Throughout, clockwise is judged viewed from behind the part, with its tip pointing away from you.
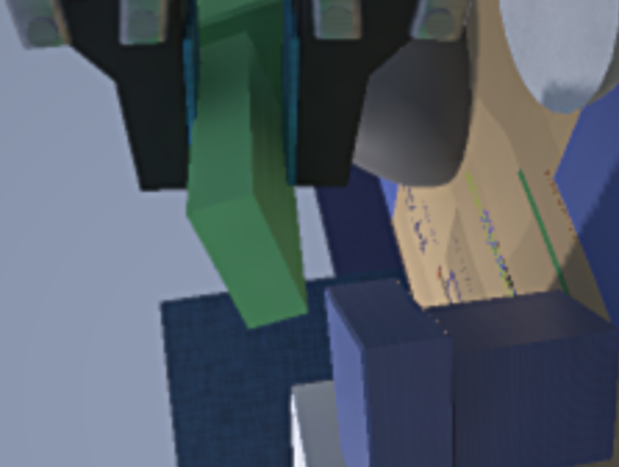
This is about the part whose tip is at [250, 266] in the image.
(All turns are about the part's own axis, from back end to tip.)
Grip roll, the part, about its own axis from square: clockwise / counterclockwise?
clockwise
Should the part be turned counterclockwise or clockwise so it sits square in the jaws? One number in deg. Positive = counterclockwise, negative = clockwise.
+20
